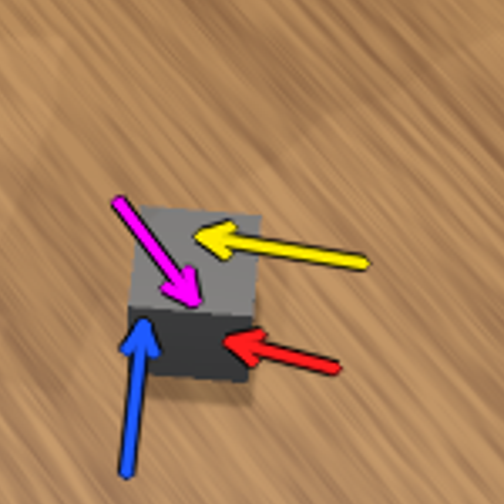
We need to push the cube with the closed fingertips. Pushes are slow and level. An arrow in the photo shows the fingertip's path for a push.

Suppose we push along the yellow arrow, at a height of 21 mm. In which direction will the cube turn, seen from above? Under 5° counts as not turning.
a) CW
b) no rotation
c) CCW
c

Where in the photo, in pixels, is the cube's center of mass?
(194, 294)

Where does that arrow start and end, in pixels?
From (363, 263) to (201, 236)
